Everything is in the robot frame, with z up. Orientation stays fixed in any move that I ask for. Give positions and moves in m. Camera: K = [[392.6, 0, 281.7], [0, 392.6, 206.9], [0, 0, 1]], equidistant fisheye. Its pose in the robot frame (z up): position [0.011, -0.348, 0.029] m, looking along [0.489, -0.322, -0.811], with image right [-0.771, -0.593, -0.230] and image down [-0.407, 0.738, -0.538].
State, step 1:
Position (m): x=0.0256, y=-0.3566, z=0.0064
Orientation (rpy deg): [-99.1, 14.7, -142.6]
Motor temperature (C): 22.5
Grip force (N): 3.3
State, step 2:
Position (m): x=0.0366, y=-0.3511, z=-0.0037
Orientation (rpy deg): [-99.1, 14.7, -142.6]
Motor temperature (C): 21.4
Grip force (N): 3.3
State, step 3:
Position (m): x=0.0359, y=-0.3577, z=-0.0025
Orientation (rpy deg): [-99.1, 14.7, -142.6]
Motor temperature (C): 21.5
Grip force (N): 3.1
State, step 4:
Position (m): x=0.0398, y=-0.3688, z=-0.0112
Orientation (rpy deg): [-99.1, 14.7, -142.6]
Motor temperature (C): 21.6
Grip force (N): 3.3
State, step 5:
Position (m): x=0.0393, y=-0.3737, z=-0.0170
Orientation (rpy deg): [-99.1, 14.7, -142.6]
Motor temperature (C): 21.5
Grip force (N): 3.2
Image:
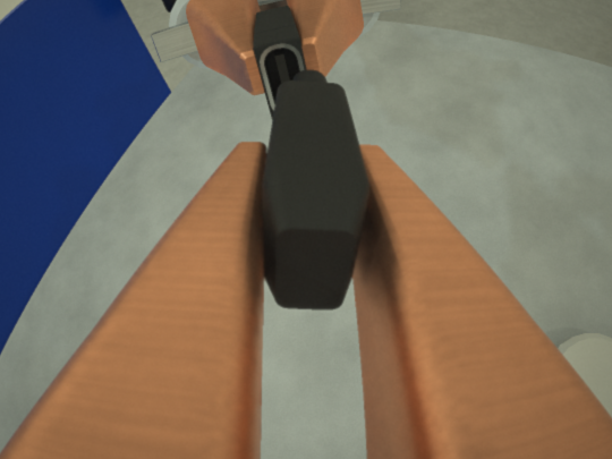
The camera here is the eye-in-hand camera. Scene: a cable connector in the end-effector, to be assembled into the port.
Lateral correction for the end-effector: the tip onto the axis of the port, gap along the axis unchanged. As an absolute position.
x=0.0422, y=-0.3713, z=-0.0159
